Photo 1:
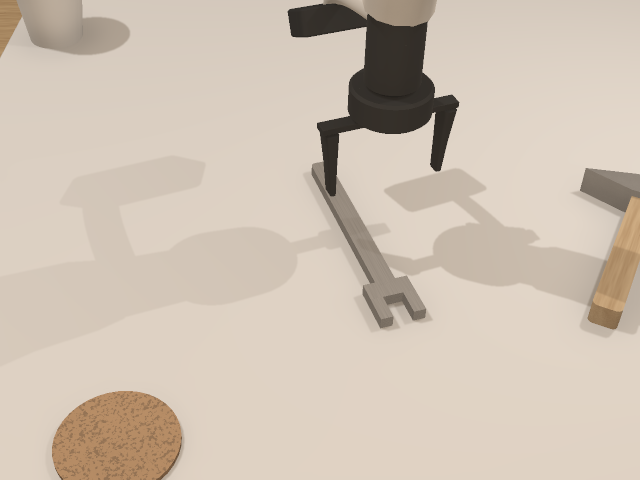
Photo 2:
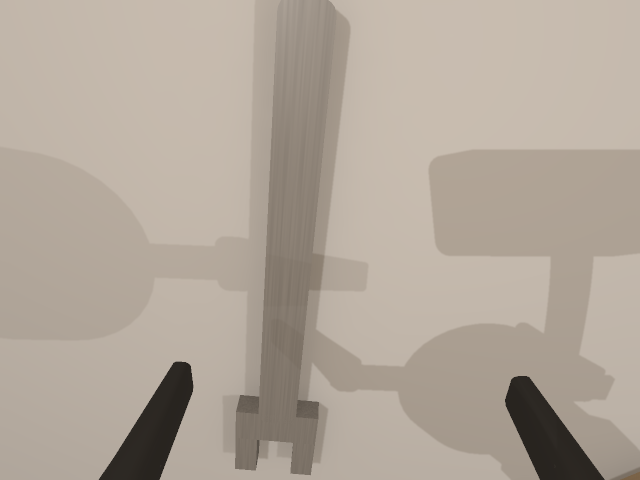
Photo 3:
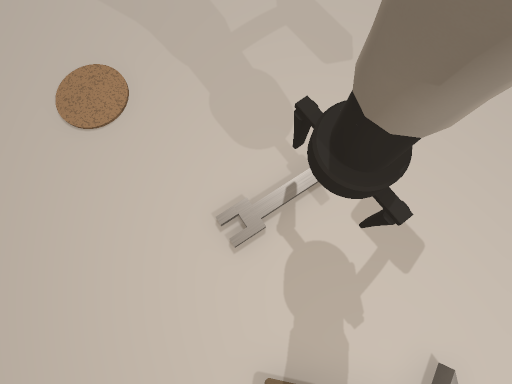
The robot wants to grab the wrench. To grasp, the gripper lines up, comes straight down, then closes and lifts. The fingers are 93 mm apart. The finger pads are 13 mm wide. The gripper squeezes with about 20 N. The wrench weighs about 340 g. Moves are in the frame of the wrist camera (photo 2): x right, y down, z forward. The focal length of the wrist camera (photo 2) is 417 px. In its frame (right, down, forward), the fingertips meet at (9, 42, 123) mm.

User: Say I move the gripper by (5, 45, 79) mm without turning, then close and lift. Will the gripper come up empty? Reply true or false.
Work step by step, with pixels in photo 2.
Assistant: Open fingertips: (252, 415) and (444, 423)
Their height above the table: 5 mm
Way in: a finger hits the wrench at (250, 417).
Answer: true
